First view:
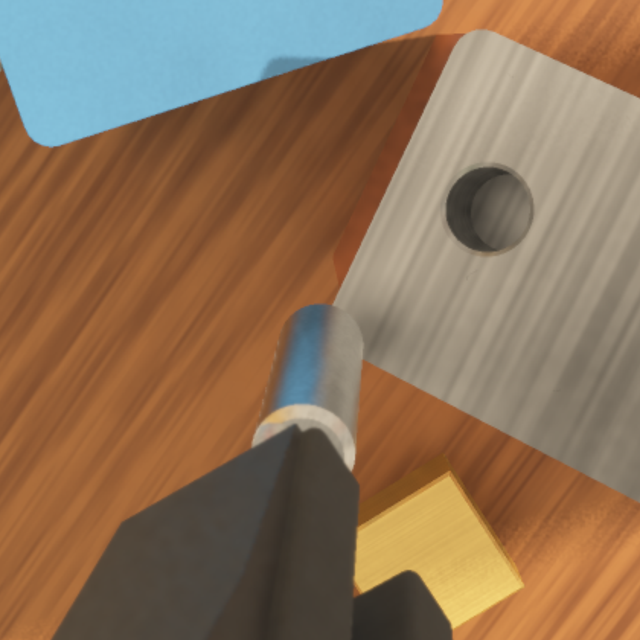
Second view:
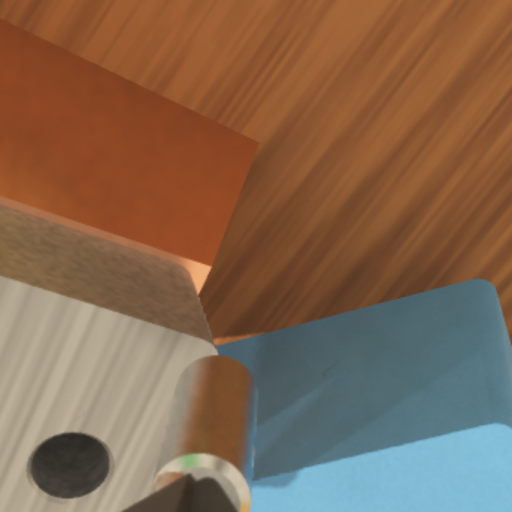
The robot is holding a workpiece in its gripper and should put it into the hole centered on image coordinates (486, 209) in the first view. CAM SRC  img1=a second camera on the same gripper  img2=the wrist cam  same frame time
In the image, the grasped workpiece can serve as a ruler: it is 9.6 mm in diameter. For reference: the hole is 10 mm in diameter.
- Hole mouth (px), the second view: [70, 468]
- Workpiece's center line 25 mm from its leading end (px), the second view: [204, 470]

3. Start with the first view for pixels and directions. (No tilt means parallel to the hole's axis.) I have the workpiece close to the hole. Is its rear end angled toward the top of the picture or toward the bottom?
Bottom

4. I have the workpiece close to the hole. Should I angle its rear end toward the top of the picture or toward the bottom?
Top
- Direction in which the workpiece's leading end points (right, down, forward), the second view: [0.04, -0.29, 0.96]

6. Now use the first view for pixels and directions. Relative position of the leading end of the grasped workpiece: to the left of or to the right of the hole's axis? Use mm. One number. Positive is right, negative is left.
-17.3
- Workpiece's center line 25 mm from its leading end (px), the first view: [308, 421]
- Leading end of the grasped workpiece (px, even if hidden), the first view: [321, 341]
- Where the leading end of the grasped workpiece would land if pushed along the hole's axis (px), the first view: [342, 336]
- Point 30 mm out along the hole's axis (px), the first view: [439, 202]

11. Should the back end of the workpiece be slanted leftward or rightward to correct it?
It should be slanted leftward.

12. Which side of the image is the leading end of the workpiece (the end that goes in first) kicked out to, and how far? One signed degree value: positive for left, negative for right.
12°
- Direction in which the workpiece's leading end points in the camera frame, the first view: [0.04, -0.29, 0.96]
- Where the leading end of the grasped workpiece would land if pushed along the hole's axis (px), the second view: [203, 350]

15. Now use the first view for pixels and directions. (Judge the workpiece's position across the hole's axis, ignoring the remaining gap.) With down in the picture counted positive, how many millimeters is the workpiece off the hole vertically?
15.1 mm

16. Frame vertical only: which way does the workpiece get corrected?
Toward the top
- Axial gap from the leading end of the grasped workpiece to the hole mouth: 9.9 mm
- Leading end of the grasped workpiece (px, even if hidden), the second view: [217, 392]

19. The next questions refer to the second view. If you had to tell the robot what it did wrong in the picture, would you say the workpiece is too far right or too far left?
I'd say it's too far right.

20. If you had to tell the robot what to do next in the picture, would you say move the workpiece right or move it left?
I'd say move it left.

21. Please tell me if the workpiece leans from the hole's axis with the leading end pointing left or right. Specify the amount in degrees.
Right, 10°
